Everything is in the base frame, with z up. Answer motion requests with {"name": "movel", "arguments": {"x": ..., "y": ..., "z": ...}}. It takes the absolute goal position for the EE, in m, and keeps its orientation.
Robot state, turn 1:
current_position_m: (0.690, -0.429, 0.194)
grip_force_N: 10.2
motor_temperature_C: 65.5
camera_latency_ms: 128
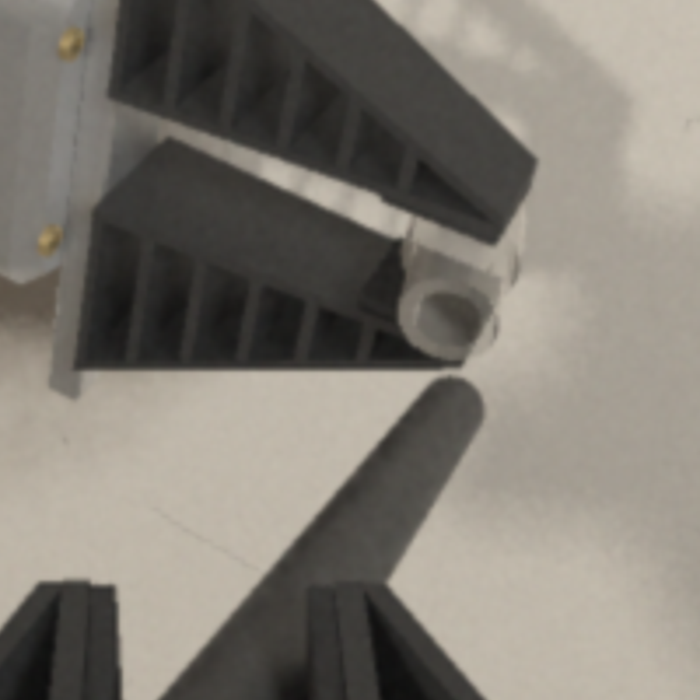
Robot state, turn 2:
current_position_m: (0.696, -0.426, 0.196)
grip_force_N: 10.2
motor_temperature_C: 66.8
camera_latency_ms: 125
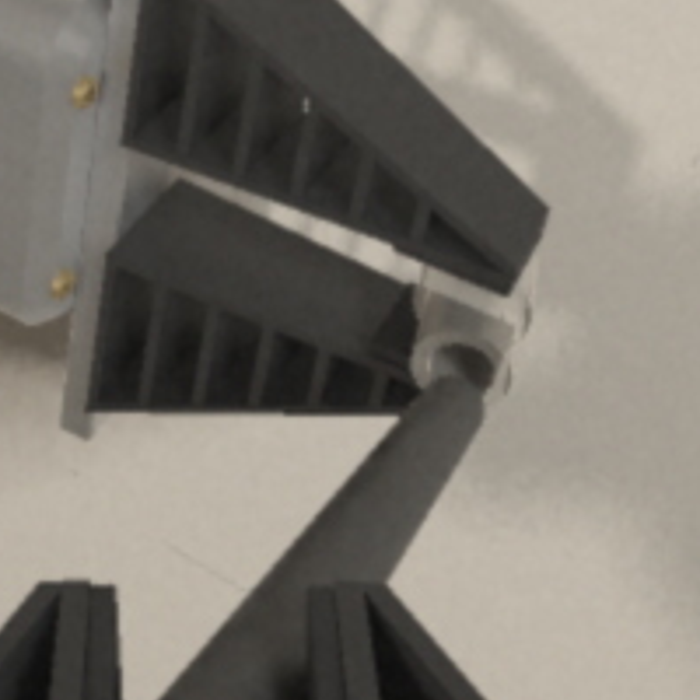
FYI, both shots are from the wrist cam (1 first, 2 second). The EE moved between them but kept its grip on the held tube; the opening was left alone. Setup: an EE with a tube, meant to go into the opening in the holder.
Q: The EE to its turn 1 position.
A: {"name": "movel", "arguments": {"x": 0.690, "y": -0.429, "z": 0.194}}

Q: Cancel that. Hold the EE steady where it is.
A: {"name": "movel", "arguments": {"x": 0.696, "y": -0.426, "z": 0.196}}
